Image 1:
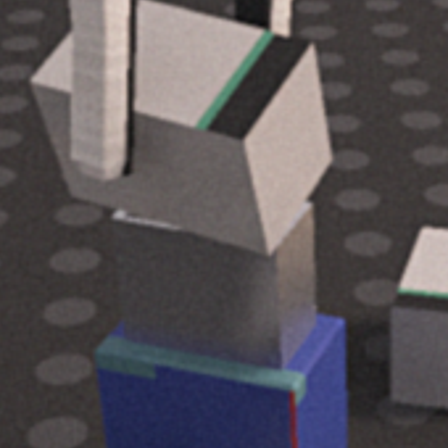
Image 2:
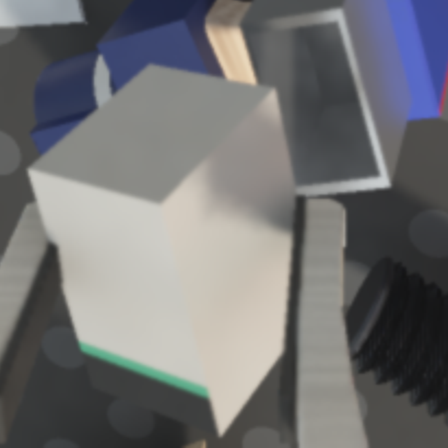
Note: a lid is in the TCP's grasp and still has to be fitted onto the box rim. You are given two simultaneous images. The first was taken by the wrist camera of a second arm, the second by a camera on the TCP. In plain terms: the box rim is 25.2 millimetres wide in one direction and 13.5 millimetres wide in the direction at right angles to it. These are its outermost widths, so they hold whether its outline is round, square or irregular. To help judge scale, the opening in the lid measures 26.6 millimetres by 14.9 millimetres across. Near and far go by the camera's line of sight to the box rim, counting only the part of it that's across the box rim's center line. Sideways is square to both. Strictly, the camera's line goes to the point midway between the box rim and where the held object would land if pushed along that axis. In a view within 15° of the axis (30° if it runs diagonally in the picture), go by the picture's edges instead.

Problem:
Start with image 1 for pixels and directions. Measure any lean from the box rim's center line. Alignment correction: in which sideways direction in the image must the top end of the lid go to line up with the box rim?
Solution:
Right

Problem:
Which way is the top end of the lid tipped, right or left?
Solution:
It's tipped left.

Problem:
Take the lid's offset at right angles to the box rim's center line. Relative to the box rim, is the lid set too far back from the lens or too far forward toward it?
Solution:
Too far forward toward the lens, 9.2 mm.

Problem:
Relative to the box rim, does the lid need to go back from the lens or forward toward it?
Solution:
Back from the lens, 9.2 mm.

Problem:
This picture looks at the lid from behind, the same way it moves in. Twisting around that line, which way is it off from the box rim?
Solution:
Clockwise.

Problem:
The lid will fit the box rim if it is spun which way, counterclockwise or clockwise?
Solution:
counterclockwise

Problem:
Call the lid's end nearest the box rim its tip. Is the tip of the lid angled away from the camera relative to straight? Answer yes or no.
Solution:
yes

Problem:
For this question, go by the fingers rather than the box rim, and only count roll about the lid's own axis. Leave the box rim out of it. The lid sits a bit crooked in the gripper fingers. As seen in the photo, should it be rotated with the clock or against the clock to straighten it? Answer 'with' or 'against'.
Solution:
with

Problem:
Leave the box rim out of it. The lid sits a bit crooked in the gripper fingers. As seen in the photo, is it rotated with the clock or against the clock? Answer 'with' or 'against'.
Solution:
against

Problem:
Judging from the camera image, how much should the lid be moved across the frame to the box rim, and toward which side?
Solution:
1.1 mm toward the right

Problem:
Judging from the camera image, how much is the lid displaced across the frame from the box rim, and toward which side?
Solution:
1.1 mm toward the left
